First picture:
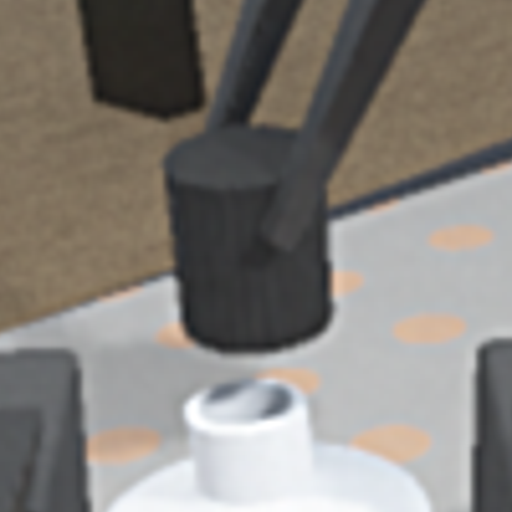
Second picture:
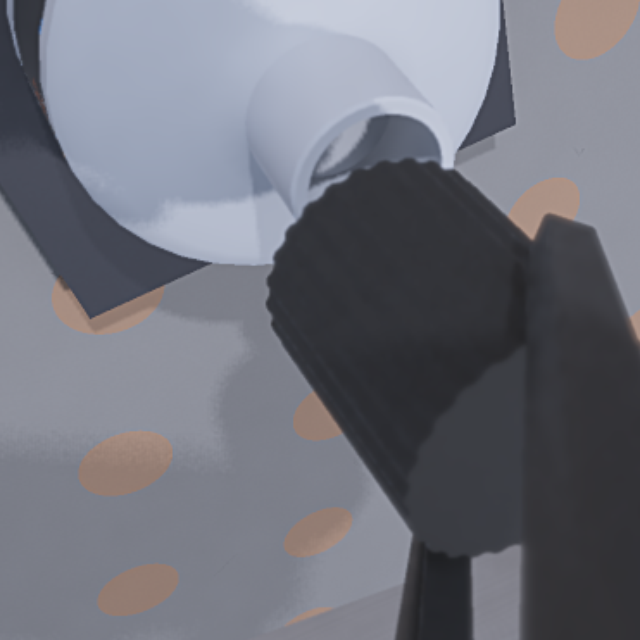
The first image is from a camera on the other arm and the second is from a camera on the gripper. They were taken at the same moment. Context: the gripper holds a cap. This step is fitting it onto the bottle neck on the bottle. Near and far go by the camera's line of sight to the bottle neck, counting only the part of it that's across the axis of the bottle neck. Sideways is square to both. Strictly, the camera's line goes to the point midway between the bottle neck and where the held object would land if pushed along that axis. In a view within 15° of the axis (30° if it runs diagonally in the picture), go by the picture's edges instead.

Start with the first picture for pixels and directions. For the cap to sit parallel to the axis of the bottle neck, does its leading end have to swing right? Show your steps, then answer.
Leading end at (257, 318)
30 mm back along its center line: (243, 163)
If it were straight, that would be at (236, 159)
The difference has a component of 6.0 px right
At about 5.83 px/mm, that's 6.0 / 5.83 = 1.0 mm
Its back end leans asin(1.0 / 30) = 2° that way, so its leading end points left
So: Yes
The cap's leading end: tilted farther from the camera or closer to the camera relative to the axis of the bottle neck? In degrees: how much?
5 deg farther
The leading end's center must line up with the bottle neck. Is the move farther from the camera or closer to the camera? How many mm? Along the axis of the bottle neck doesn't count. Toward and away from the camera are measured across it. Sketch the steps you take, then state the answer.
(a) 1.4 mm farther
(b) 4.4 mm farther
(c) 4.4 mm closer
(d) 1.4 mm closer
The first picture: leading end at (257, 318), bottle neck at (244, 403)
The second picture: leading end at (383, 271), bottle neck at (377, 179)
Let g be the gap along the axis, d the offset away from the first picture's camera, and s the offset to the right in the first picture
s ≈ 4.2 mm
In the first picture it looks 14.9 mm out along the axis: 0.9 g + 0.43 d = 14.9
In the second picture it looks -5.7 mm across the axis (right is positive): -0.91 d - 0.4 s = -5.7
Solving: g = 14.4 mm, d = 4.4 mm
So: c
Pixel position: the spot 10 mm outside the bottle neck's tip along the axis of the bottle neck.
(238, 353)
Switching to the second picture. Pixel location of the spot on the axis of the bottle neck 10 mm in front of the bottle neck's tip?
(414, 227)
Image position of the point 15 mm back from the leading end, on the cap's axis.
(449, 348)
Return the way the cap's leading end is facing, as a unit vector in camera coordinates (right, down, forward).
[-0.53, -0.61, 0.59]
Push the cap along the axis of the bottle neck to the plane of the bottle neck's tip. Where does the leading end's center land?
(331, 199)
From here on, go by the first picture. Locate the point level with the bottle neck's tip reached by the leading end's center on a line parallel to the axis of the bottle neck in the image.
(266, 390)
